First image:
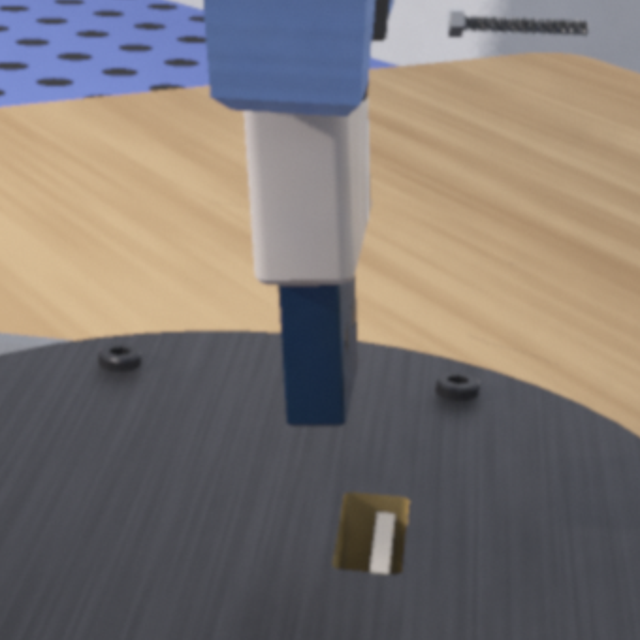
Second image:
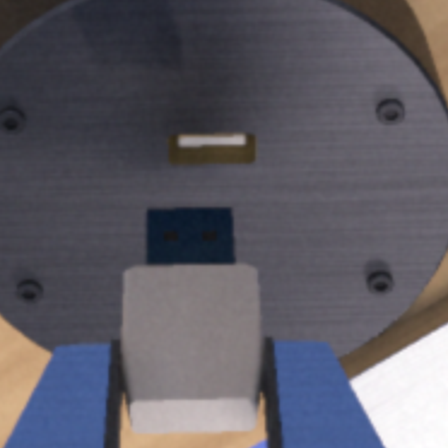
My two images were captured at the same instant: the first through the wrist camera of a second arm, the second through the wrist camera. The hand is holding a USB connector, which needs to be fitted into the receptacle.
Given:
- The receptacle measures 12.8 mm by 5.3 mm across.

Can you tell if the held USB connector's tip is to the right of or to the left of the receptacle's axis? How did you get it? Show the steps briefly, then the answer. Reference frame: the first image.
Tip at (323, 394), receptacle at (372, 531)
Gap along the axis ≈ 9.7 mm
Pushed straight in, it lands at (316, 505)
Its miss has a component of 56.7 px to the left
Scale that way ≈ 12.71 px/mm
Offset = 56.7 / 12.71 = 4.5 mm
Answer: Left
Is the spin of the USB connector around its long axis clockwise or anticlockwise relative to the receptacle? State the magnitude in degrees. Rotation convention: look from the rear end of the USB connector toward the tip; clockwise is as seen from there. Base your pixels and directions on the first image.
Clockwise, 1°
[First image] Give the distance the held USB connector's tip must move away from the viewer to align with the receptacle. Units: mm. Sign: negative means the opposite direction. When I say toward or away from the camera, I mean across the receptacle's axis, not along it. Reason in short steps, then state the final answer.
The first image: tip at (323, 394), receptacle at (372, 531)
The second image: tip at (189, 217), receptacle at (212, 149)
Let g be the gap along the axis, d the offset away from the first image's camera, and s the offset to the right in the first image
s ≈ -4.5 mm
In the first image it looks 10.3 mm out along the axis: 0.88 g + 0.48 d + 0.01 s = 10.3
In the second image it looks -3.5 mm across the axis (right is positive): -1.0 d - 0.03 s = -3.5
Solving: g = 9.8 mm, d = 3.6 mm
Answer: -3.6
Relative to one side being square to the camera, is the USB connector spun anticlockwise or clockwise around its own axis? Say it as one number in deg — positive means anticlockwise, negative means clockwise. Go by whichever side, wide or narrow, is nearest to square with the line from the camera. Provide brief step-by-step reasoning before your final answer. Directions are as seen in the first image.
Across its tip, its midline runs from (295, 394) to (352, 394)
Square to the camera, that would run from (294, 396) to (352, 393)
So it's rolled about 7° clockwise
Answer: -7
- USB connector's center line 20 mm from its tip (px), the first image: (311, 141)
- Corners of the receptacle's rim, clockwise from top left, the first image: (344, 491), (409, 497), (402, 575), (331, 568)
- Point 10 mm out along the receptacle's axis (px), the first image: (381, 414)
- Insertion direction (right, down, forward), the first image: [-0.04, 0.90, 0.43]
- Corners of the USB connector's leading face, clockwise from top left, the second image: (146, 206), (232, 205), (232, 228), (147, 230)
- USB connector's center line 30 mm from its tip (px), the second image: (193, 395)
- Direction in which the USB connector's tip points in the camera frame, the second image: [-0.03, -0.55, 0.83]
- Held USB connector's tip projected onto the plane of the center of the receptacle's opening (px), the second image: (189, 175)
